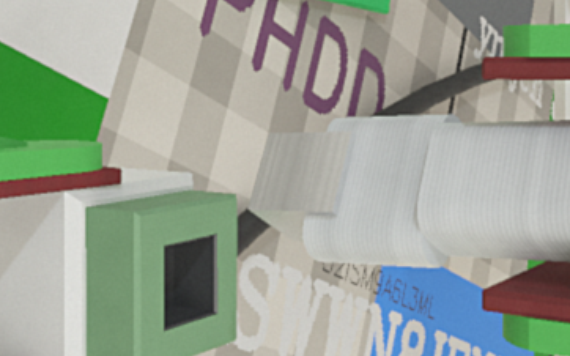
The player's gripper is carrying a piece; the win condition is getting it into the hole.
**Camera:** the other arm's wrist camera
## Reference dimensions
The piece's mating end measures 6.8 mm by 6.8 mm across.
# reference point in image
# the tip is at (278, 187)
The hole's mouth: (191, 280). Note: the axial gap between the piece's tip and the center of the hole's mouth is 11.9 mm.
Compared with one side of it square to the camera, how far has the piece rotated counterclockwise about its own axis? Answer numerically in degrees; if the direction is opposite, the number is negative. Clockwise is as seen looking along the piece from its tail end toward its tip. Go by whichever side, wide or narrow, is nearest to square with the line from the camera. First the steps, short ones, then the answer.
Across its tip, its midline runs from (268, 225) to (288, 150)
Square to the camera, that would run from (277, 228) to (279, 147)
So it's rolled about 23° clockwise
Answer: -23

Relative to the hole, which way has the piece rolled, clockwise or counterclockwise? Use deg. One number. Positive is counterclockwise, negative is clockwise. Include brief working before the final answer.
Across its tip, its midline runs from (268, 225) to (288, 150)
Matched to the hole, that would run from (280, 228) to (276, 147)
So it's rolled about 30° clockwise
Answer: -30

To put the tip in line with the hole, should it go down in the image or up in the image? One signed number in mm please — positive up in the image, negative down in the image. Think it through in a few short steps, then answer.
Tip at (278, 187), hole at (191, 280)
Gap along the axis ≈ 11.9 mm
Pushed straight in, it lands at (170, 179)
Its miss has a component of 98.7 px up in the image
Scale that way ≈ 11.14 px/mm
Offset = 98.7 / 11.14 = 8.9 mm
Answer: -8.9

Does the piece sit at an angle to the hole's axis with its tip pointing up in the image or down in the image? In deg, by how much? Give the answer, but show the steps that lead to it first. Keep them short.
Tip at (278, 187)
20 mm back along its center line: (499, 190)
If it were straight, that would be at (499, 205)
The difference has a component of 14.8 px up in the image
At about 13.55 px/mm, that's 14.8 / 13.55 = 1.1 mm
Its tail end leans asin(1.1 / 20) = 3° that way, so its tip points down in the image
Answer: Down, 3 deg

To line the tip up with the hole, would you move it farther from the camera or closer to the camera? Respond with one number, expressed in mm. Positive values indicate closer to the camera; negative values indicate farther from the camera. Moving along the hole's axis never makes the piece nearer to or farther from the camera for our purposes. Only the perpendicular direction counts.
-4.9

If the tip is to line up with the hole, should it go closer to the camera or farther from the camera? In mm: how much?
Farther, 4.9 mm

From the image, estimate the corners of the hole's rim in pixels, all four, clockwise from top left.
(165, 247), (216, 236), (216, 312), (165, 328)

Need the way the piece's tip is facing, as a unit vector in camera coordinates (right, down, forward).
[-0.85, 0.05, 0.52]

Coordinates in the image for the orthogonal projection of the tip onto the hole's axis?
(298, 296)
